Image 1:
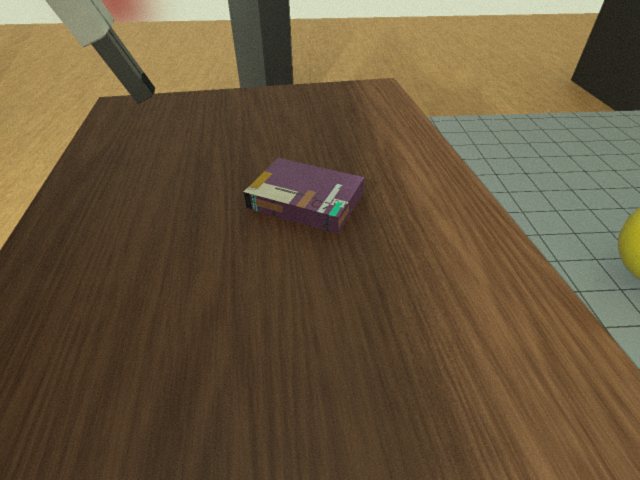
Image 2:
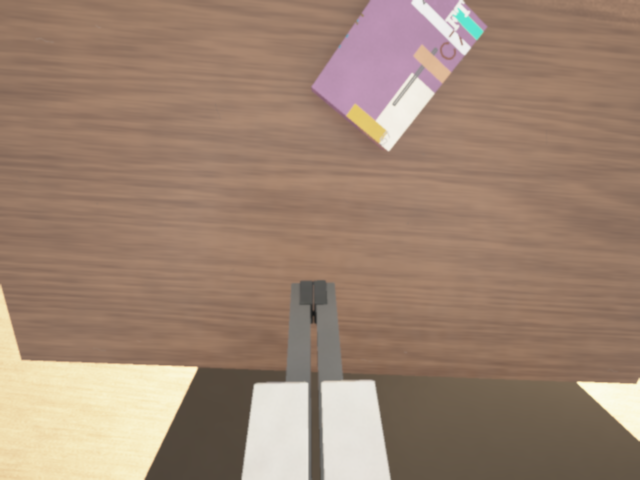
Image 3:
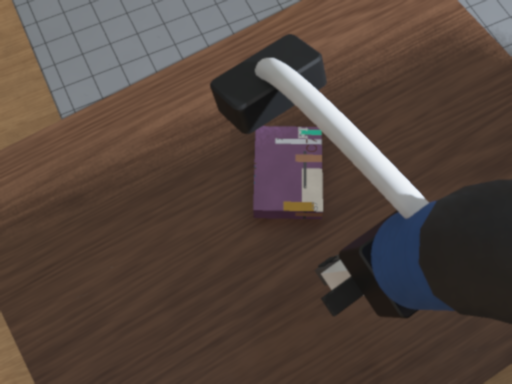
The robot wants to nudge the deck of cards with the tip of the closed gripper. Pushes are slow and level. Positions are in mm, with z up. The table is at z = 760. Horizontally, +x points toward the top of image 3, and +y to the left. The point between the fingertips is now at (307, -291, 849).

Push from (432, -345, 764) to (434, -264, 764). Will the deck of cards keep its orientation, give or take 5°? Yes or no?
Yes
